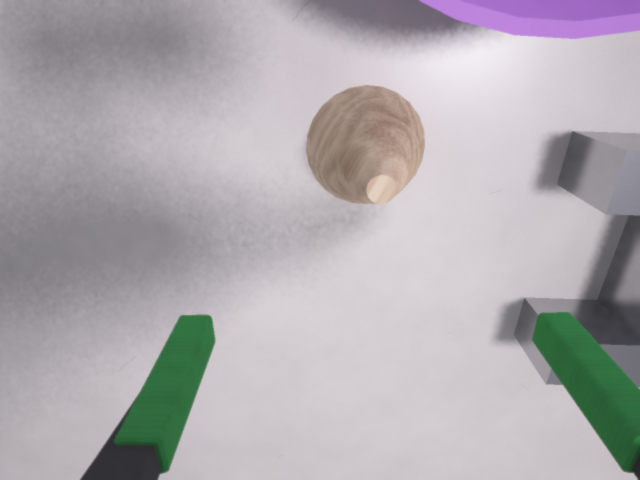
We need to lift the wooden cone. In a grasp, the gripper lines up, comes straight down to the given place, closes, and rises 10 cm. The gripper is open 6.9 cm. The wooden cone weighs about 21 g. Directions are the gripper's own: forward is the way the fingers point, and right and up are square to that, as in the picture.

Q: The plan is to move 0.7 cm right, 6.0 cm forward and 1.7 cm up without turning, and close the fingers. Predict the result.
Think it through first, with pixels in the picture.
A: Open fingertips: [273, 172] and [483, 169]
Their height above the table: 2.9 cm
Way in: clear.
The fingers overlap it by 2.2 cm from their tips.
Width at the pads: 2.4 cm
Once gripped, the pads press on it about 20° from head-on.
Weight: about 21 g
Center of mass: [369, 157], 0.1 cm horizontally from the middle of where it's gripped
The pads can hold that.
Answer: It's held firmly, and lifts cleanly.

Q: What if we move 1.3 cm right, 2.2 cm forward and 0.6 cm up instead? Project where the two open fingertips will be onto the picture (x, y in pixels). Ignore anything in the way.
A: [283, 256] and [553, 254]

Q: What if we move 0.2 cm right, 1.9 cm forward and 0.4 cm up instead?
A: [236, 269] and [509, 267]
